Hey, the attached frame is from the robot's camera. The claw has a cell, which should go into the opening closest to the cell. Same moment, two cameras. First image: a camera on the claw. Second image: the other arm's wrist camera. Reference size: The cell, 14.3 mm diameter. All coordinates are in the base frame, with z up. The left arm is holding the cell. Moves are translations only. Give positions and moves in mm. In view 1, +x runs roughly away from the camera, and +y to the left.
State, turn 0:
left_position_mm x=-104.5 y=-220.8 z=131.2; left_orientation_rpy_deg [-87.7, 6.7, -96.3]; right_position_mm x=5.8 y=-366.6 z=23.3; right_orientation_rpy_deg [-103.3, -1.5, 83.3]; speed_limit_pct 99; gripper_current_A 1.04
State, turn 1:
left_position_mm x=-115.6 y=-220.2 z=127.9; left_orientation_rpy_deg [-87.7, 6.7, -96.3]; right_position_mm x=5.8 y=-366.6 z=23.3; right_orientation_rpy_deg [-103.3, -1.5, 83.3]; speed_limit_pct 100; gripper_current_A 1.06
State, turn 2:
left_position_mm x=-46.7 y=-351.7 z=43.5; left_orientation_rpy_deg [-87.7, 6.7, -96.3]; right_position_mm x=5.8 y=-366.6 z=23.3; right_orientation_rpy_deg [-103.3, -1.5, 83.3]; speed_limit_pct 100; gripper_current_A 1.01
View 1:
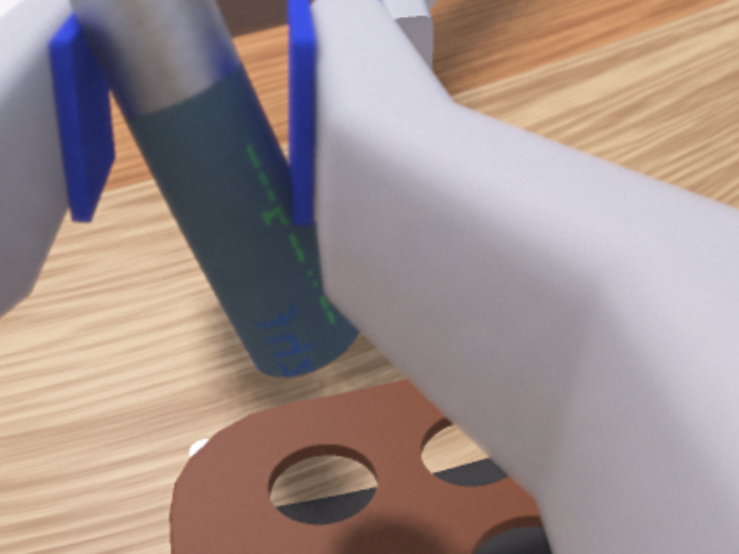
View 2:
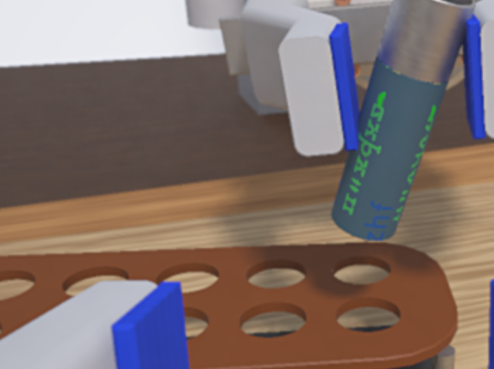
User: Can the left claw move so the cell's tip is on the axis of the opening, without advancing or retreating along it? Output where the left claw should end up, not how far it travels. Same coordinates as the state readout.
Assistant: x=-49.8 y=-350.6 z=43.5
